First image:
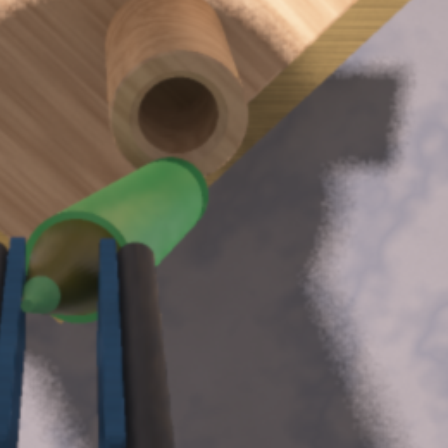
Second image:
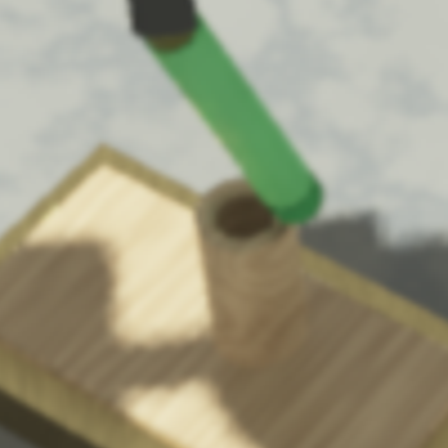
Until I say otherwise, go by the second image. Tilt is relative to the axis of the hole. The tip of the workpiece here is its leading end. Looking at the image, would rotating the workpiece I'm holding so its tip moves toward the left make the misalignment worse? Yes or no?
No

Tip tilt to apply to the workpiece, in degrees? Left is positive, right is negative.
+16°

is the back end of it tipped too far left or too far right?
left

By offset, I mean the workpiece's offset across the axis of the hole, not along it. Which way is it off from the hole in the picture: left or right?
Right

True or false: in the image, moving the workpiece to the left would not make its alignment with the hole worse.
True

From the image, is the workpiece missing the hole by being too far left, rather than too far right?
No

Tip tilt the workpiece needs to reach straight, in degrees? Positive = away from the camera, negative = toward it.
-12°

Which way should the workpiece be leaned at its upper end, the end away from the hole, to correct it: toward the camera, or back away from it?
Back away from it

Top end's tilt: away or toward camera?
toward
